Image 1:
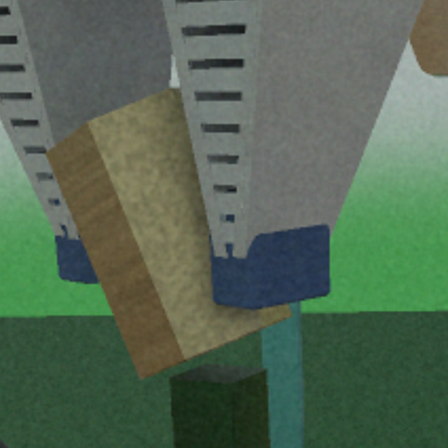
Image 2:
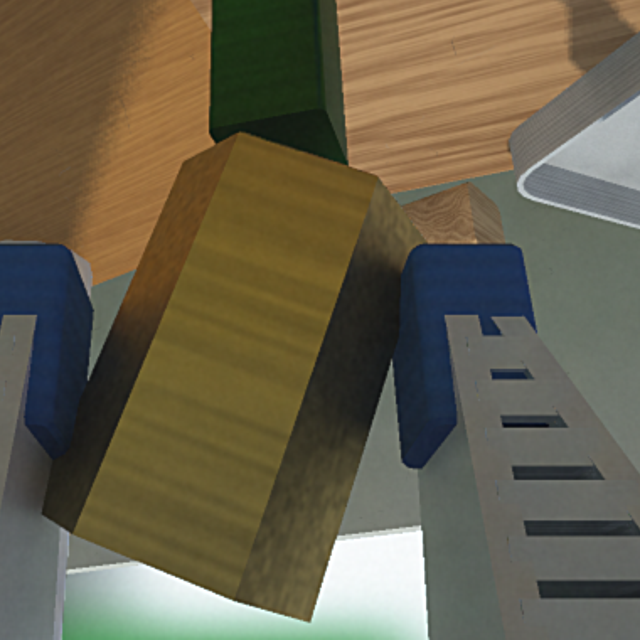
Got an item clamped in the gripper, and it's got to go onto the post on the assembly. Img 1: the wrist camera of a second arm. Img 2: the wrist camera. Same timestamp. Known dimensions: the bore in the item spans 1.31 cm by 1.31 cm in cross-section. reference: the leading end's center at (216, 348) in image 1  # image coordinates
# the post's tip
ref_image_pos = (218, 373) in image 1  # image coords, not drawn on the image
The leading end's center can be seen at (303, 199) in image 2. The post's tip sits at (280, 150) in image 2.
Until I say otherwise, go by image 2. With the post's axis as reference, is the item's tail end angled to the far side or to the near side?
far side
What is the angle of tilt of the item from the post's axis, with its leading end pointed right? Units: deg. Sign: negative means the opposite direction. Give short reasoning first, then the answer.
Leading end at (303, 199)
30 mm back along its center line: (201, 472)
If it were straight, that would be at (315, 486)
The difference has a component of 115.8 px left
At about 10.73 px/mm, that's 115.8 / 10.73 = 10.8 mm
Its tail end leans asin(10.8 / 30) = 21° that way, so its leading end points right
=> 21
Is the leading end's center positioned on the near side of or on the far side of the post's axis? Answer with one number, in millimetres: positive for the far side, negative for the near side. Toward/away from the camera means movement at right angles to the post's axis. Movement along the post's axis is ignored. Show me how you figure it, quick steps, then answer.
Image 2: leading end at (303, 199), post at (280, 150)
Image 1: leading end at (216, 348), post at (218, 373)
Let g be the gap along the axis, d the offset away from image 2's camera, and s the offset to the right in image 2
s ≈ 2.3 mm
In image 2 it looks 5.3 mm out along the axis: 0.83 g + 0.55 d - 0.01 s = 5.3
In image 1 it looks 4.1 mm out along the axis: 0.98 g - 0.14 d - 0.15 s = 4.1
Solving: g = 4.9 mm, d = 2.3 mm
=> 2.3
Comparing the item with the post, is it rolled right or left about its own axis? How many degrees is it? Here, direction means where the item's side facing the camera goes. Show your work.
Across its leading end, its midline runs from (191, 161) to (420, 238)
Matched to the post, that would run from (199, 177) to (421, 223)
So it's rolled about 18° right
=> right, 18 degrees
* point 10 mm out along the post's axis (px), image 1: (215, 313)
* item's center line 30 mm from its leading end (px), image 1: (145, 172)
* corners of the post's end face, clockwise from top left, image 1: (166, 378), (207, 363), (269, 368), (230, 384)
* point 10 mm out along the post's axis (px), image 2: (283, 232)
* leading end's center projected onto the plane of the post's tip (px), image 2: (302, 160)
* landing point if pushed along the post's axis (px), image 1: (218, 377)
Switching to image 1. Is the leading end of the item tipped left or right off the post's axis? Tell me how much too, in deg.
right, 20 degrees
